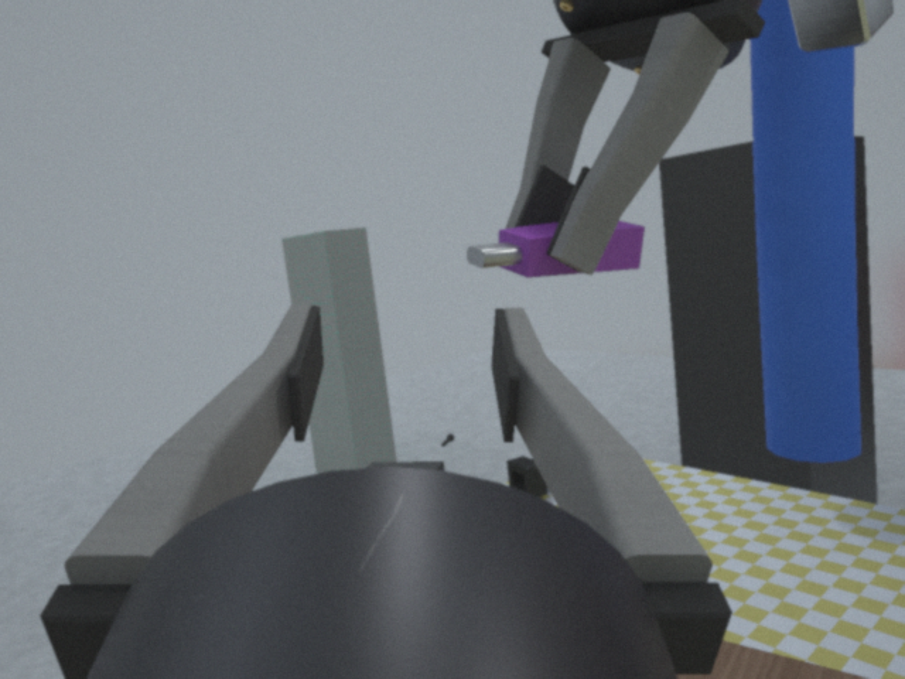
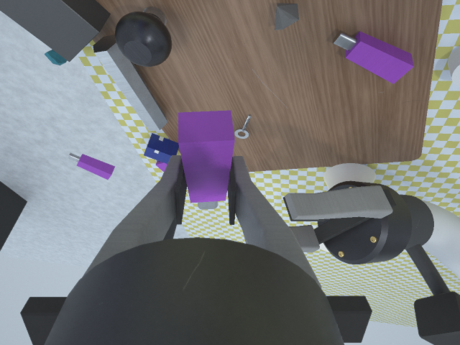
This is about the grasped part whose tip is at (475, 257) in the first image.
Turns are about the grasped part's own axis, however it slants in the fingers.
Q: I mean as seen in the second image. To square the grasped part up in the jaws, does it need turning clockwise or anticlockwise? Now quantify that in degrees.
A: Clockwise, 4°

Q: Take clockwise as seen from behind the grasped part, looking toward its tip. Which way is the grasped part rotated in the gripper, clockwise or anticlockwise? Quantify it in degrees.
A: Anticlockwise, 4°

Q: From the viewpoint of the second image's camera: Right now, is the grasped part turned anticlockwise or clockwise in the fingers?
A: Anticlockwise
